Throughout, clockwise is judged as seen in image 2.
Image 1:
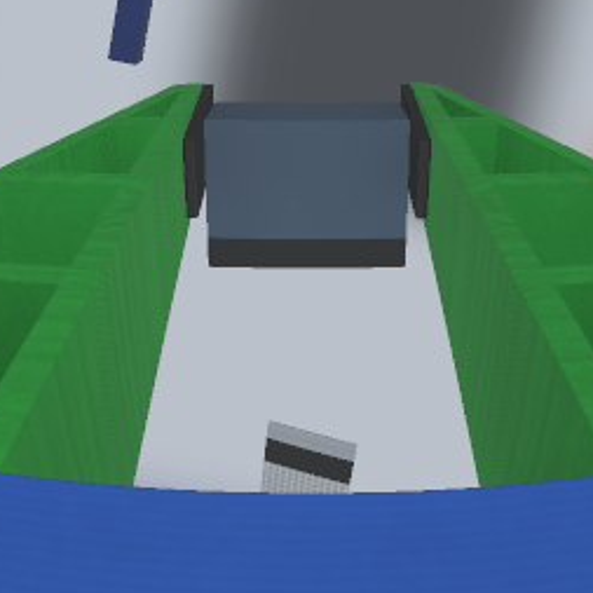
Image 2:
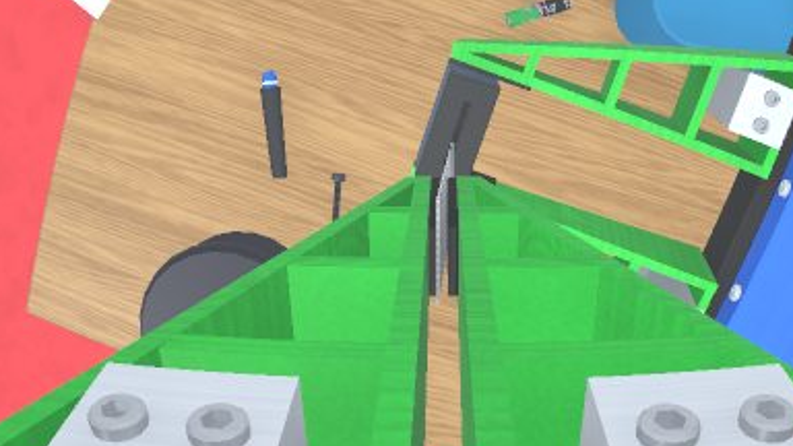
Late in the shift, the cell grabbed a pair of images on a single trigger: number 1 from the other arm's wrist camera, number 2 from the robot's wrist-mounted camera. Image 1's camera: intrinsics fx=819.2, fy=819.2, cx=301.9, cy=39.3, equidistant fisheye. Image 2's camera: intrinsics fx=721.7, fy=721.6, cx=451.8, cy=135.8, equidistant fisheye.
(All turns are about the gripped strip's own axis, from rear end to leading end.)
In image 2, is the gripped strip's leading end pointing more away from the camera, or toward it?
away

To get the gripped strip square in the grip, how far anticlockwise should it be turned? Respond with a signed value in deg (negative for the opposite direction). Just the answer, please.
0
